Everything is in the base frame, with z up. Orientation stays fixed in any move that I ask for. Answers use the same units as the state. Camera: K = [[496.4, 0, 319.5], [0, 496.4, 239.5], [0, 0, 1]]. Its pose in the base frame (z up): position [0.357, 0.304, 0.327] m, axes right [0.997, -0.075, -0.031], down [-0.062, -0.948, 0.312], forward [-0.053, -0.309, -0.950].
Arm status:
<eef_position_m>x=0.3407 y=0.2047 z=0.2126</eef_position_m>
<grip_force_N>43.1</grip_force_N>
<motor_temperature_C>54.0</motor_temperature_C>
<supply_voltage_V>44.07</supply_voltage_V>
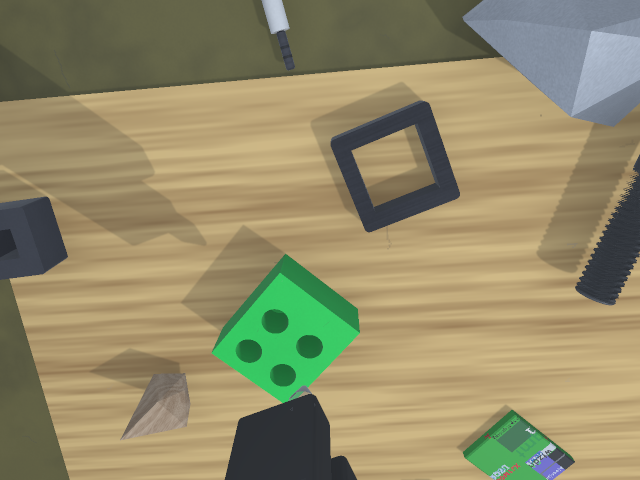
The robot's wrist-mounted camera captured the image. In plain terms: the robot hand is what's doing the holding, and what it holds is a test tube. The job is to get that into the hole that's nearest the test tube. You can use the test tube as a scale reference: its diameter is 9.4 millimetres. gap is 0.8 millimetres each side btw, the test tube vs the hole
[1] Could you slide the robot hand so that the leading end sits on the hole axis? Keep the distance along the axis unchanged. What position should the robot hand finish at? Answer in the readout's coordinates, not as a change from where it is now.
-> x=0.3404 y=0.2004 z=0.2126
